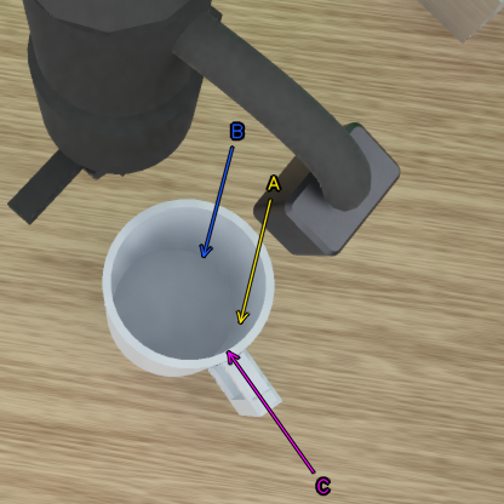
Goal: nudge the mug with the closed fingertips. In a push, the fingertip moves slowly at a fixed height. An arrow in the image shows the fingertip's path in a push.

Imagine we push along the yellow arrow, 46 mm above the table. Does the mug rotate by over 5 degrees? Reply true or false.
true
